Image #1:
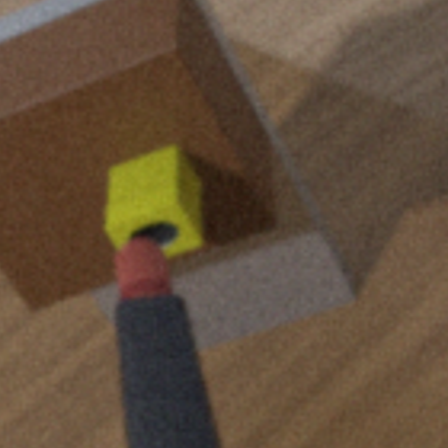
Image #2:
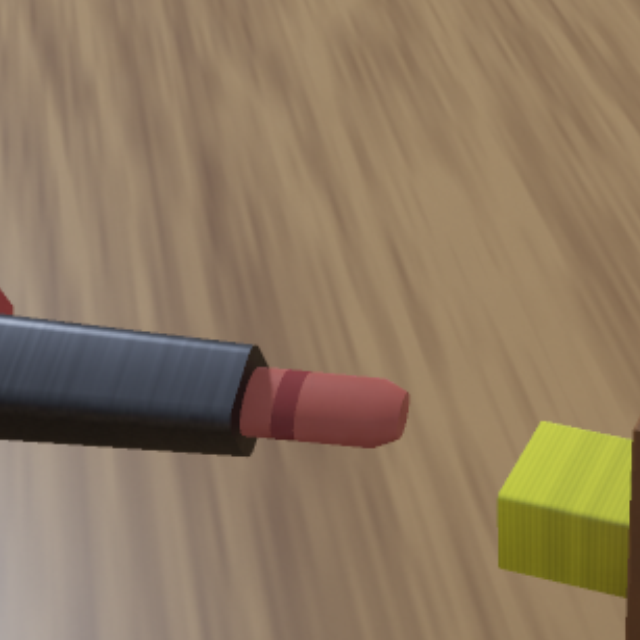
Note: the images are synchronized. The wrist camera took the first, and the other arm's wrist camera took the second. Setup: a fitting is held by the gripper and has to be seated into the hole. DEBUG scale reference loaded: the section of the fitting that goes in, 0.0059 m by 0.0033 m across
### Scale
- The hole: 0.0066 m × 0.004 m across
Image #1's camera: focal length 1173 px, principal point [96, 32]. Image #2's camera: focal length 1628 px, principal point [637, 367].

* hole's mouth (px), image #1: [153, 236]
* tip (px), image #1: [138, 246]
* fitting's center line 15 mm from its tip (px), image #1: [153, 335]
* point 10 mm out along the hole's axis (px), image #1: [152, 291]
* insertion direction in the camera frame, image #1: [0.06, -0.51, 0.86]
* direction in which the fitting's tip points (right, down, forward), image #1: [-0.08, -0.48, 0.87]
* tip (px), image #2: [403, 415]
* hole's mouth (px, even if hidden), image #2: [521, 493]
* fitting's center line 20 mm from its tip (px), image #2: [156, 391]
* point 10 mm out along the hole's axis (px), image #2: [403, 467]
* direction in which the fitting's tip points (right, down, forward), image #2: [0.99, 0.09, -0.13]
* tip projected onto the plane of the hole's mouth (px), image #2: [514, 439]
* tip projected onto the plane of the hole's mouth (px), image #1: [140, 197]

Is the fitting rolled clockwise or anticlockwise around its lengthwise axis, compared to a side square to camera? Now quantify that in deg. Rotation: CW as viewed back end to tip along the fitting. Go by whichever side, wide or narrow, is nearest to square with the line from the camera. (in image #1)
6° clockwise

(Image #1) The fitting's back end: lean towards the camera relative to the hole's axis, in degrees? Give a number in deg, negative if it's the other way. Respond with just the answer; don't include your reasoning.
2

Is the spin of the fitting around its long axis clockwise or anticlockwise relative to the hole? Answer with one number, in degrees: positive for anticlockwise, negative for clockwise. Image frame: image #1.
-24

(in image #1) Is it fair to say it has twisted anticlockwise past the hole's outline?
No

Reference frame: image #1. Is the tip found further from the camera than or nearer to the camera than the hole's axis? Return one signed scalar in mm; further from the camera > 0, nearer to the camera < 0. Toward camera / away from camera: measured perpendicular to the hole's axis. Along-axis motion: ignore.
-6.2

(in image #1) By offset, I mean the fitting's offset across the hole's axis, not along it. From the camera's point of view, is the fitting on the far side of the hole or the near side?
The near side

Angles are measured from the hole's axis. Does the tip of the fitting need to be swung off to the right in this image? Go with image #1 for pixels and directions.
Yes.

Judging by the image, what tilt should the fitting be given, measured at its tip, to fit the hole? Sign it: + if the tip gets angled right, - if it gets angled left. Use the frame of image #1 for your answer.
8°

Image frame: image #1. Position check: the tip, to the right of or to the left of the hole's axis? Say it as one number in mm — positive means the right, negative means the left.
-1.8

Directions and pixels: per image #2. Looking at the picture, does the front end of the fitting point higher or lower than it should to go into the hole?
higher

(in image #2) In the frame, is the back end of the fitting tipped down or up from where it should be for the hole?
down
